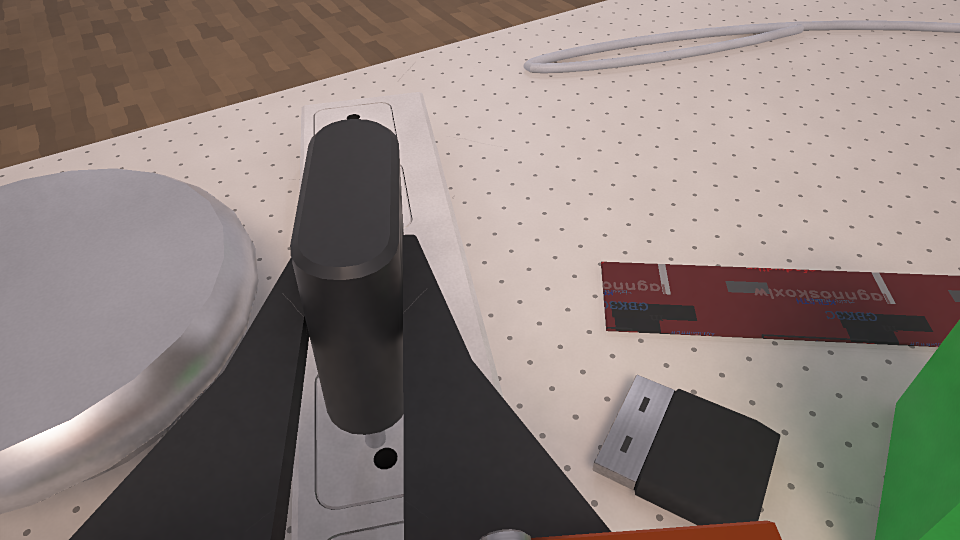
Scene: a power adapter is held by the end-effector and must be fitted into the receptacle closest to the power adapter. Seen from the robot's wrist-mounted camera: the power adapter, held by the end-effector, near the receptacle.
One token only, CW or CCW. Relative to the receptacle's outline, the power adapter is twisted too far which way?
CW

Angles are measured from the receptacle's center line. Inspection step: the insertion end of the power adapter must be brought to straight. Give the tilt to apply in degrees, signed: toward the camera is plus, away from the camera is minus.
2.2°

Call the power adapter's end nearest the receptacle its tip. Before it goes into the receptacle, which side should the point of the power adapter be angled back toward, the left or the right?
It should be angled back toward the right.
